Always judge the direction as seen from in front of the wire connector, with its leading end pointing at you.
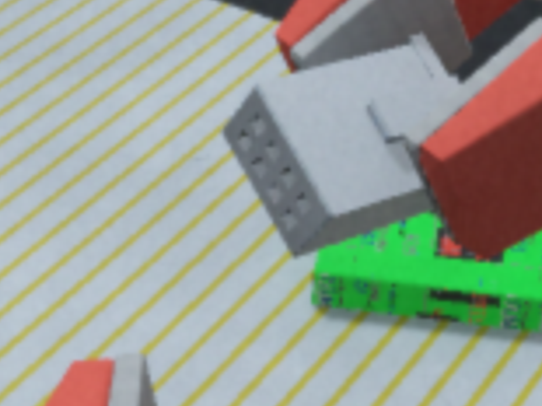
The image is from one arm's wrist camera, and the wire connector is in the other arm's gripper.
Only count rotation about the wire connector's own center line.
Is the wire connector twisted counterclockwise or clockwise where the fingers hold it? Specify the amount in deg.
30.5 degrees clockwise
